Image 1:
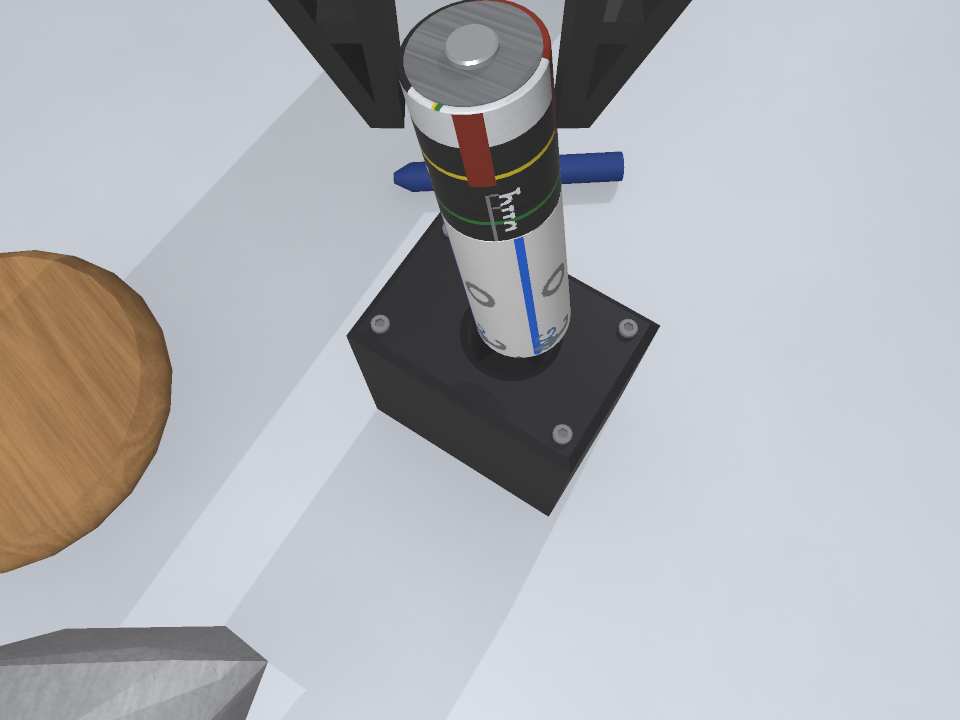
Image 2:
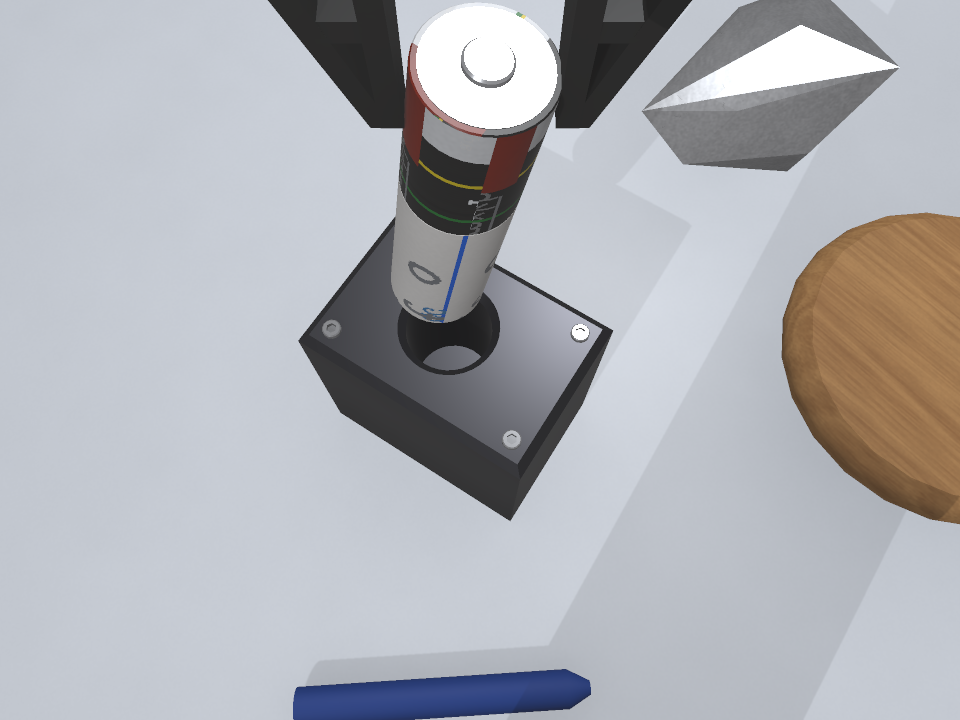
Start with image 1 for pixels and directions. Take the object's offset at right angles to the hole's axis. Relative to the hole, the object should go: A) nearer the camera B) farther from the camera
B
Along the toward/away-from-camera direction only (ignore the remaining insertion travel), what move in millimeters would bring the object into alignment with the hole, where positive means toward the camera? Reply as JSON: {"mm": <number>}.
{"mm": -3}
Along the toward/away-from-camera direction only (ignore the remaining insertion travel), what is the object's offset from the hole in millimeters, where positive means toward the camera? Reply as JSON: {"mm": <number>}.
{"mm": 3}
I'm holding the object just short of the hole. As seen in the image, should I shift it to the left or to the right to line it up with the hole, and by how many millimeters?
To the left, 2 mm
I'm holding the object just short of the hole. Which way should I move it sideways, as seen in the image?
Left.
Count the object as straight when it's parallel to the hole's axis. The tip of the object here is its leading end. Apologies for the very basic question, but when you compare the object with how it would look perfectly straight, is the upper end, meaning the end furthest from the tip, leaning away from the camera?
Yes
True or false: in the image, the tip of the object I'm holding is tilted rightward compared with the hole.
True
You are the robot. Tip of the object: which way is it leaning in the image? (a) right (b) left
a
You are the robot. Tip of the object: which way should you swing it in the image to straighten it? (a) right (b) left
b
